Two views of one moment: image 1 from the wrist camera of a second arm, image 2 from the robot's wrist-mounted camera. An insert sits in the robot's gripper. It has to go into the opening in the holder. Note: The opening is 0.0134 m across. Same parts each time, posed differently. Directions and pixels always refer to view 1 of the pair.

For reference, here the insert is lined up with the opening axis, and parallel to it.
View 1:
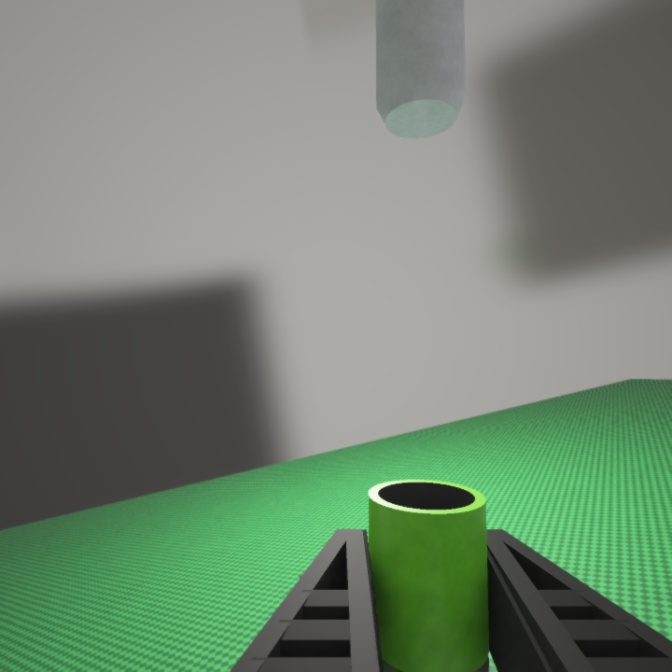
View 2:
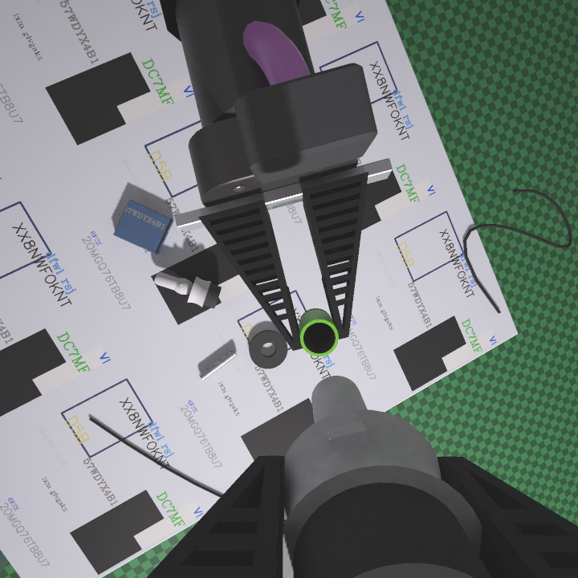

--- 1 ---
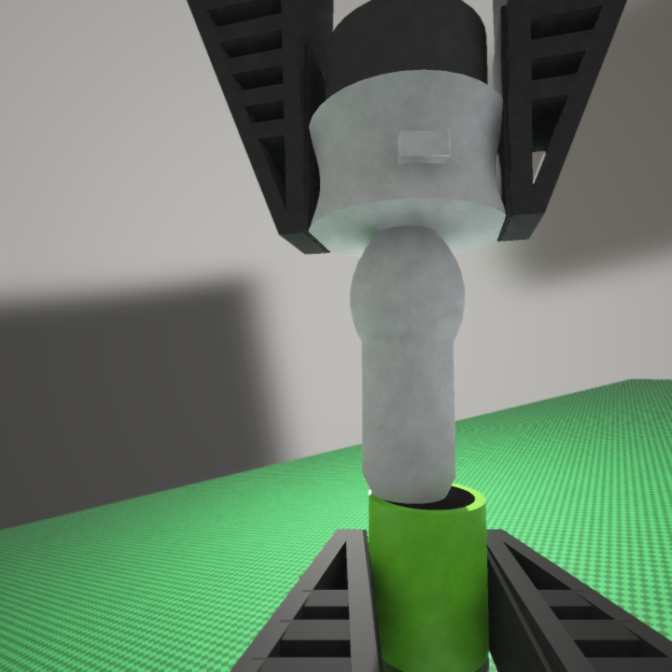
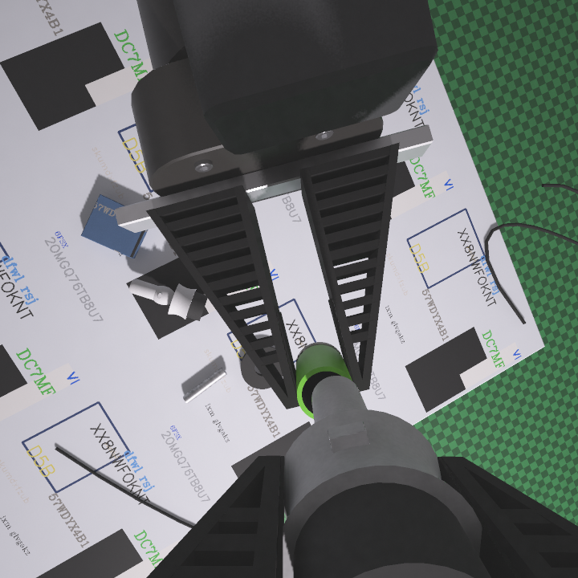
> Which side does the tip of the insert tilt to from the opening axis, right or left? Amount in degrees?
0.0°
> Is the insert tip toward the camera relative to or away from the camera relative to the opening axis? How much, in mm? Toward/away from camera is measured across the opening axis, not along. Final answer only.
Away, 0.2 mm
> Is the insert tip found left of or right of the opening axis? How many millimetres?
Left, 2.4 mm
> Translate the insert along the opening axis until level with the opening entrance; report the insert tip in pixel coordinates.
(408, 493)
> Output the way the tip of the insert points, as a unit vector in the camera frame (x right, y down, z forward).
[0.00, 1.00, -0.07]
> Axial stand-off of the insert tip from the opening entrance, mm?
0.2 mm

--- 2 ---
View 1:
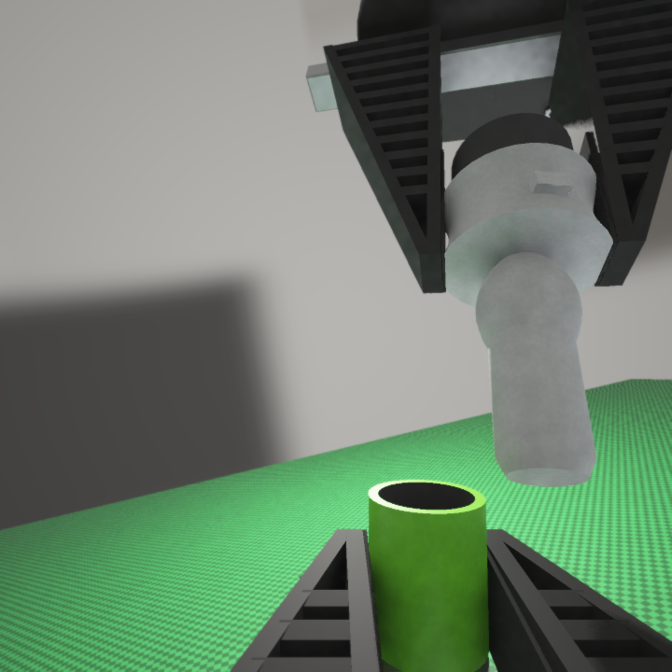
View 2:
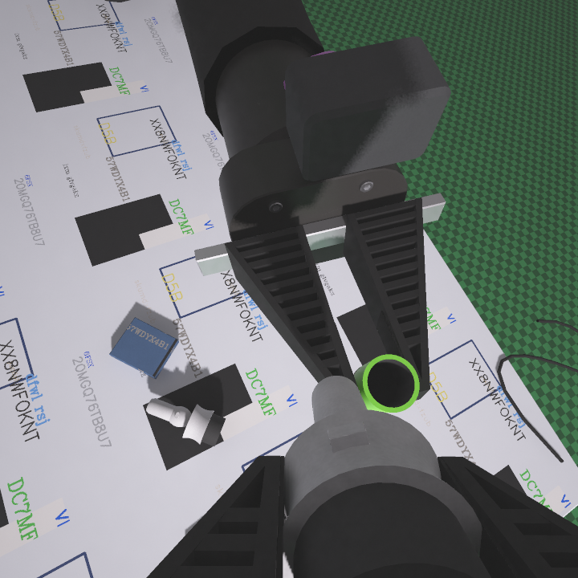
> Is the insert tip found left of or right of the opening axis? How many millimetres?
Right, 16.0 mm
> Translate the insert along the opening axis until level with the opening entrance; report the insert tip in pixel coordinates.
(546, 496)
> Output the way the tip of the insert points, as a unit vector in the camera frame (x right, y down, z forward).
[-0.12, 0.86, -0.49]
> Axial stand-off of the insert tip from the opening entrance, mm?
2.5 mm

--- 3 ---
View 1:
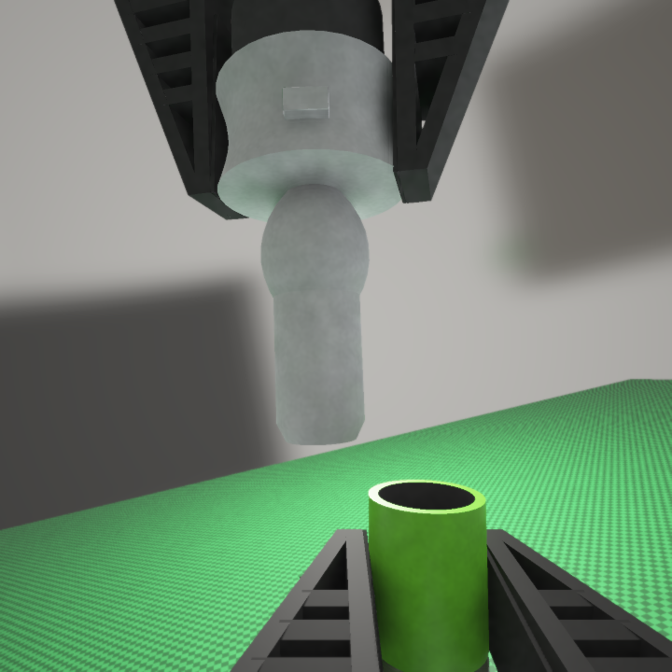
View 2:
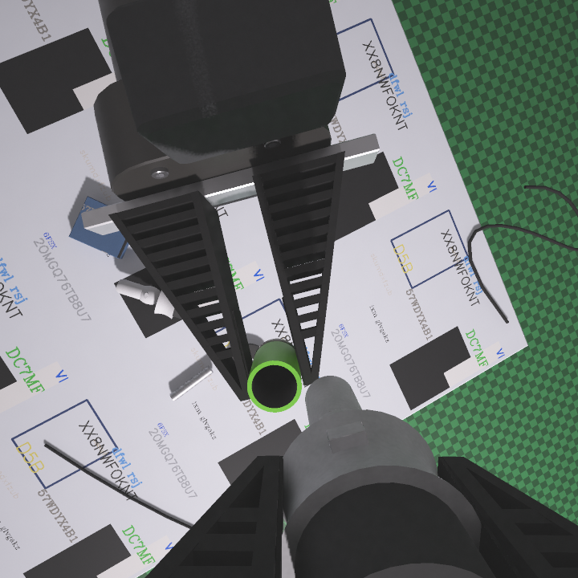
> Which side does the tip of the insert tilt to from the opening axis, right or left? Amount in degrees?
Right, 2.1°
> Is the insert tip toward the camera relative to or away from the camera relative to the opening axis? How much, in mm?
Away, 1.7 mm
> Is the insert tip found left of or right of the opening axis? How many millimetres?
Left, 14.9 mm
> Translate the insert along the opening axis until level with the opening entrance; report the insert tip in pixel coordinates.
(321, 488)
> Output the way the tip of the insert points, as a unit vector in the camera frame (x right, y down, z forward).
[0.04, 1.00, -0.08]
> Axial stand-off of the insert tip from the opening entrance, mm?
7.2 mm

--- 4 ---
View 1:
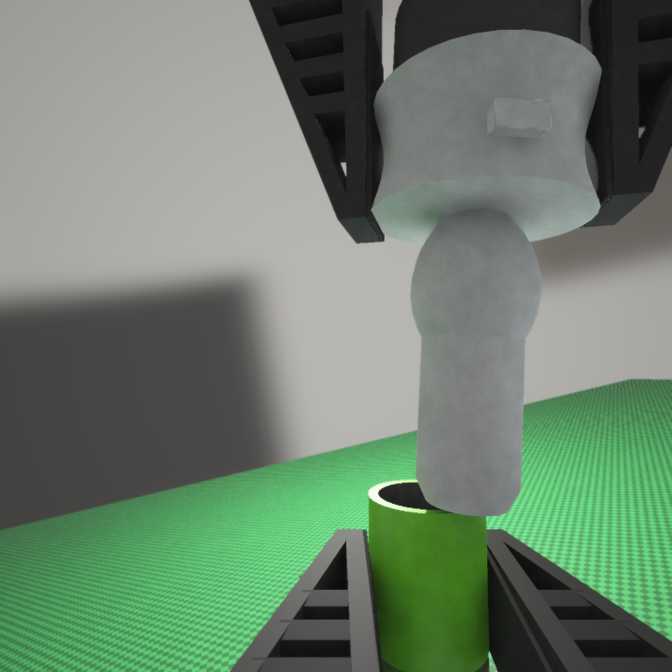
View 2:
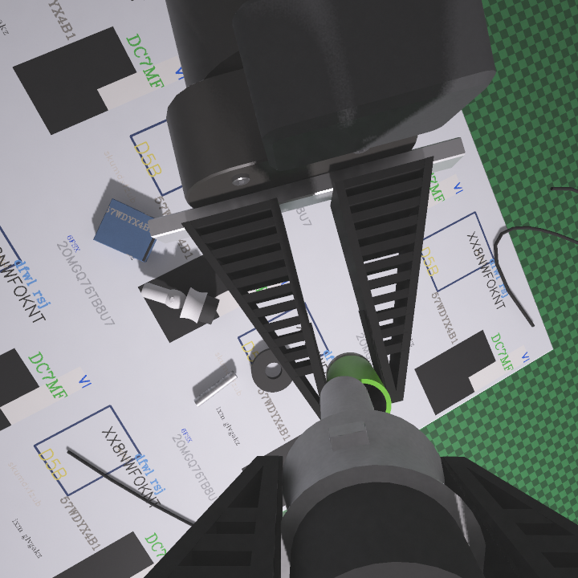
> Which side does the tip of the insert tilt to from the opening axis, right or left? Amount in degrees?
Left, 3.0°
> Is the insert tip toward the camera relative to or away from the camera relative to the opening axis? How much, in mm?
Toward, 3.6 mm
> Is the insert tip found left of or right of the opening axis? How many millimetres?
Right, 5.3 mm
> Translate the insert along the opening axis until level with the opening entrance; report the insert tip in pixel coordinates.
(466, 505)
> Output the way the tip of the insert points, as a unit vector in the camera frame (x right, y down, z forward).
[-0.05, 1.00, -0.05]
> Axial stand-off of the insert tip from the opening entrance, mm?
0.4 mm

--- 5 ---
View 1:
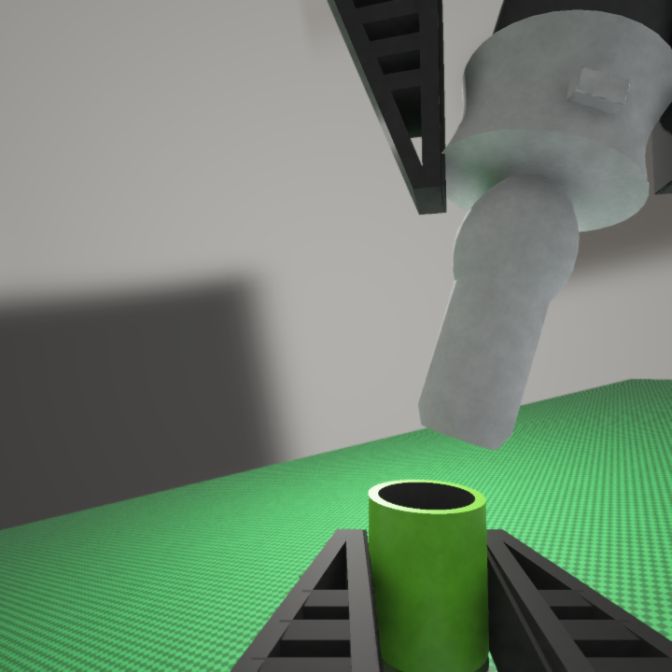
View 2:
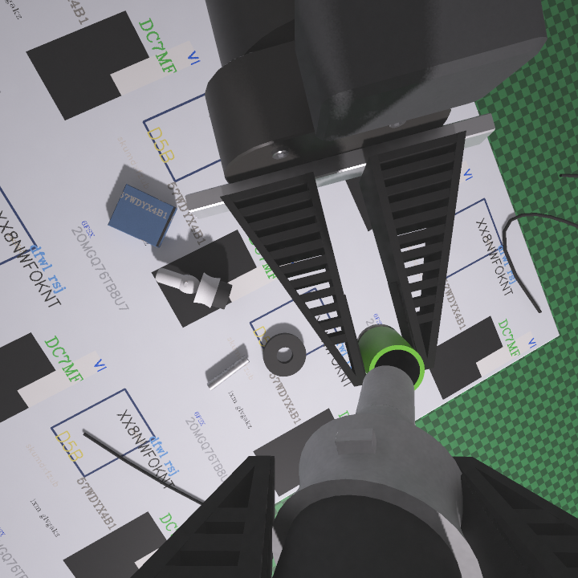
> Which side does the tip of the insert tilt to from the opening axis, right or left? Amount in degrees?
Left, 17.2°
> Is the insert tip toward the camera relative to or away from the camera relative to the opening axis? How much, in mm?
Toward, 0.1 mm
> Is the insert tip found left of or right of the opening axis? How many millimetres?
Right, 4.5 mm
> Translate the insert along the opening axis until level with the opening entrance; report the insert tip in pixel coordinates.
(458, 496)
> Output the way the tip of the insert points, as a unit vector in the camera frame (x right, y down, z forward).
[-0.31, 0.95, -0.08]
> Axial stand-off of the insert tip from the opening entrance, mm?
8.2 mm
